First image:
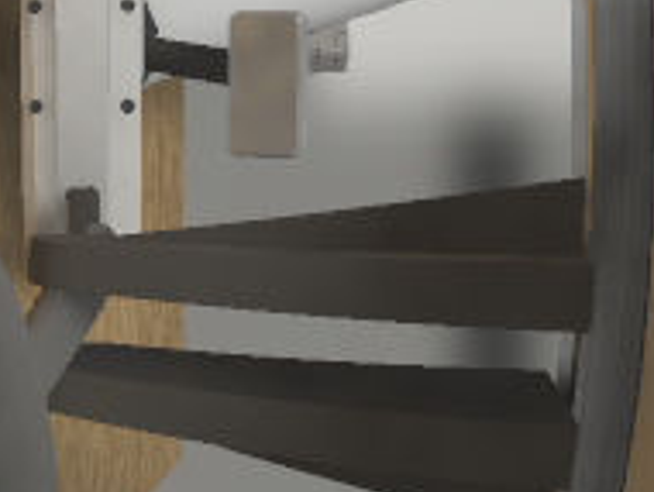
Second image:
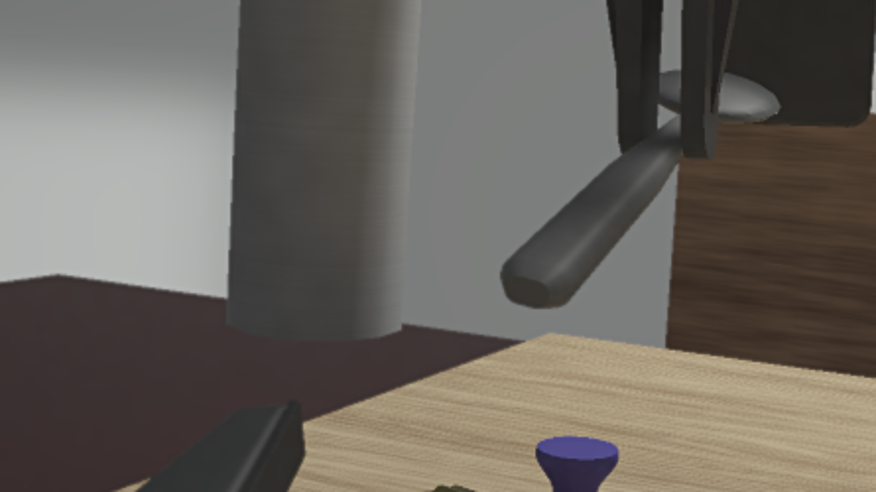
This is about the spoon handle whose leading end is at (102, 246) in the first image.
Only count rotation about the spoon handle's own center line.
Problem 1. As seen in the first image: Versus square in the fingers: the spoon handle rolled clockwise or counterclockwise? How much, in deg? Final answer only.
counterclockwise, 13°

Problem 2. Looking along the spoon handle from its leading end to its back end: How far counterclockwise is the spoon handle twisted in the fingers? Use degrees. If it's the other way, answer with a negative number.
-13

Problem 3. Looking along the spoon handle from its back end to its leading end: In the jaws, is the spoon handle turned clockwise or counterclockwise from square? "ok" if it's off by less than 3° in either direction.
counterclockwise

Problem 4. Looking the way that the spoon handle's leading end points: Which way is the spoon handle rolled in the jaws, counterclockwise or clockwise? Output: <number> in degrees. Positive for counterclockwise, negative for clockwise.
13
